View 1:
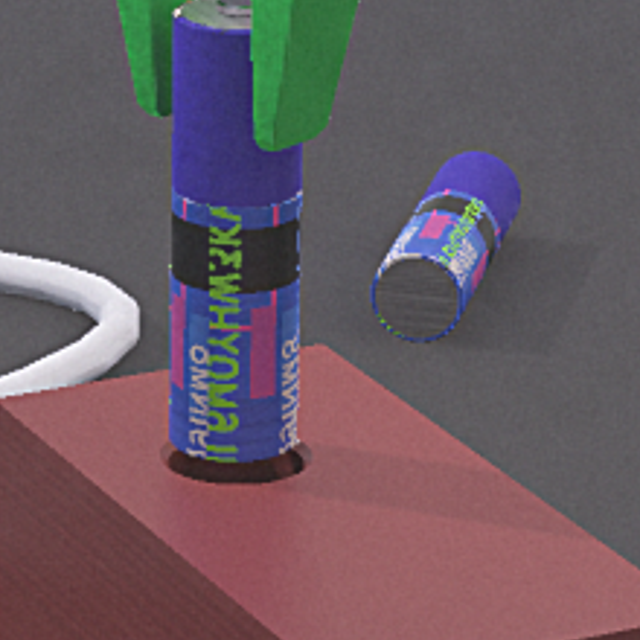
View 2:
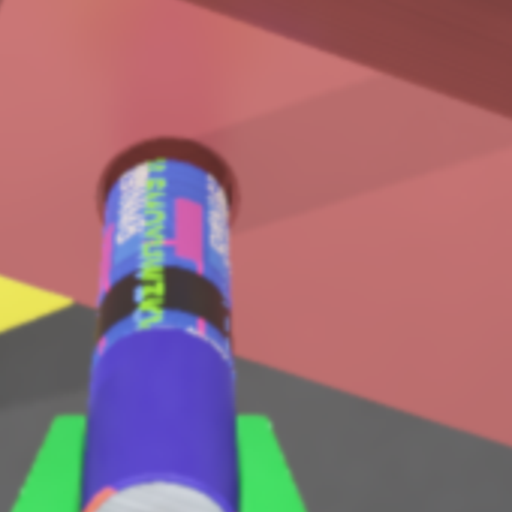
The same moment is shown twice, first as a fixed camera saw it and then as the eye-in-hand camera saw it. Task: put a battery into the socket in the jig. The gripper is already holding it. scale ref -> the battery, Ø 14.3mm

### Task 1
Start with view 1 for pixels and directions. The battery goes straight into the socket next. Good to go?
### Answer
Yes. It's lined up and straight, so slide it straight in.
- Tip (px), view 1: [232, 440]
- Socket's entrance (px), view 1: [236, 455]
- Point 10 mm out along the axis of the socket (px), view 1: [237, 372]
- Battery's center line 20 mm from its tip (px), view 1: [235, 272]
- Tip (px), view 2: [166, 211]
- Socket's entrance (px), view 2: [167, 198]
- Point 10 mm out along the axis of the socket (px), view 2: [166, 249]
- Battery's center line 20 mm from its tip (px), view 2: [164, 321]
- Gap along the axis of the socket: 1.9 mm
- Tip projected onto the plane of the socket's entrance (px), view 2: [167, 202]
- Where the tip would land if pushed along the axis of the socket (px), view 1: [232, 456]

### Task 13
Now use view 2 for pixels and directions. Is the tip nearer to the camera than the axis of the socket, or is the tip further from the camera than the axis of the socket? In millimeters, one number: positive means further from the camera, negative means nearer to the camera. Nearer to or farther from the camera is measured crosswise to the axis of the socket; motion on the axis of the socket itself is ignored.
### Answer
+0.5
